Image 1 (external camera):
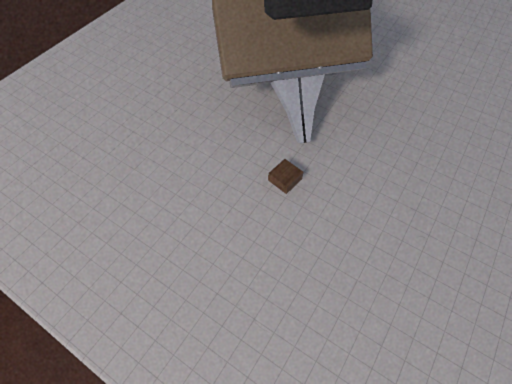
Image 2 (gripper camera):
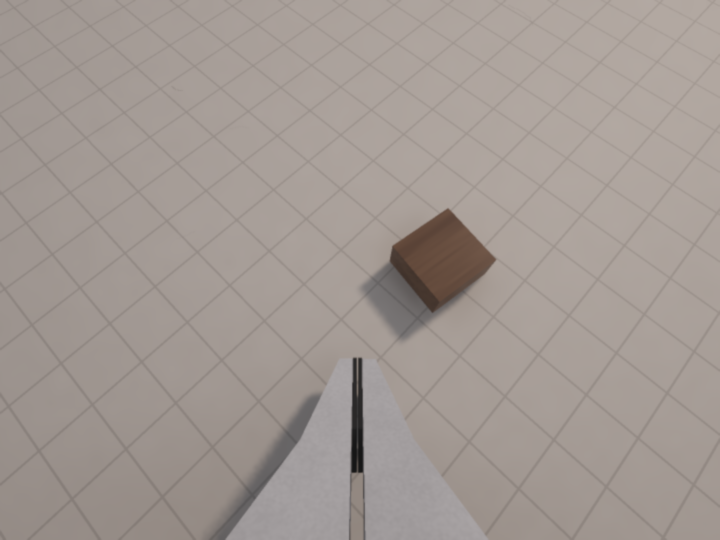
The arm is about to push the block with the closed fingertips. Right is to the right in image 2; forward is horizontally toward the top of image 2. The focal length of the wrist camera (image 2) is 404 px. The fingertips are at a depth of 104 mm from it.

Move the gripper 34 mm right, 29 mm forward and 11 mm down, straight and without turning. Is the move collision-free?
No.

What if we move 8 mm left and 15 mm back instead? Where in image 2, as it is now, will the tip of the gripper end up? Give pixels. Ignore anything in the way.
(325, 438)

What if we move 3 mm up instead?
(357, 375)
